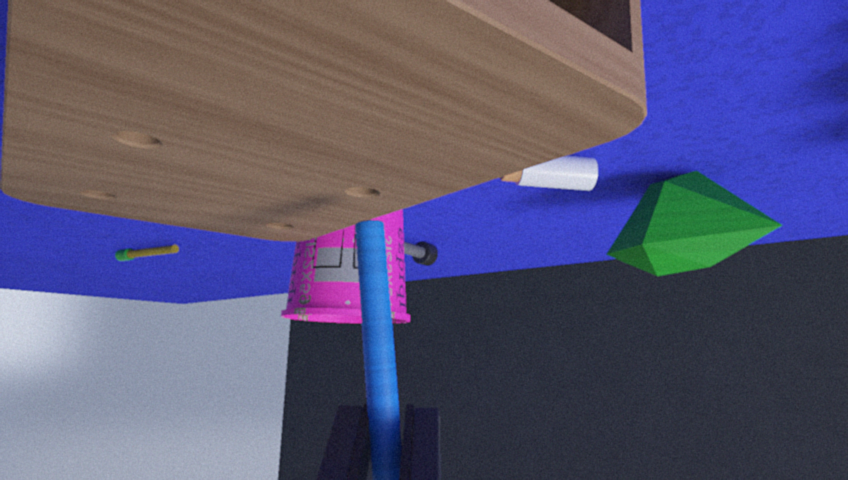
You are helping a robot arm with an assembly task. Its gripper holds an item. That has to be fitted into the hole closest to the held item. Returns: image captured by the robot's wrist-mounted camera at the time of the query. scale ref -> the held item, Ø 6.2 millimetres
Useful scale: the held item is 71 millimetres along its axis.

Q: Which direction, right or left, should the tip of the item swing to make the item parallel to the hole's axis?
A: right

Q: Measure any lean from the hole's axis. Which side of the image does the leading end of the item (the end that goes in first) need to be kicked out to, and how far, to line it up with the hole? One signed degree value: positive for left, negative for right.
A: -7°

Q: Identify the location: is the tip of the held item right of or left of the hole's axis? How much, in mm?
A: 1.8 mm right

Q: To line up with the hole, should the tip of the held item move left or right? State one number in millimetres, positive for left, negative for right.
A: 1.8

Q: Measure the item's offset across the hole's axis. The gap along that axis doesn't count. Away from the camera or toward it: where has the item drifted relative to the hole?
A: Toward it

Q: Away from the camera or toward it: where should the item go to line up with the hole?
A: Away from it

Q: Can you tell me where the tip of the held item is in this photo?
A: (369,222)

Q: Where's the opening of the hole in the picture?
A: (362,192)

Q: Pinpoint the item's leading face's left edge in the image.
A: (354,223)

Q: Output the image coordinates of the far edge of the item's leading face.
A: (369,225)

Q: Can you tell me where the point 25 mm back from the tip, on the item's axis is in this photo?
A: (378,341)

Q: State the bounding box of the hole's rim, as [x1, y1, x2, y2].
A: [347, 187, 377, 196]

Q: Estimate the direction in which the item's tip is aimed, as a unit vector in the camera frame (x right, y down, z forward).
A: [-0.09, -0.98, 0.17]

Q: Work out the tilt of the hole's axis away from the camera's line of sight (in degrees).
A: 73

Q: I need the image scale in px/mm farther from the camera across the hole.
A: 1.3

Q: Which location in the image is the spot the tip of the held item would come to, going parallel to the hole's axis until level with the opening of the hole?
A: (371,187)

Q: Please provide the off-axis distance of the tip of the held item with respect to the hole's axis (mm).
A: 4.2
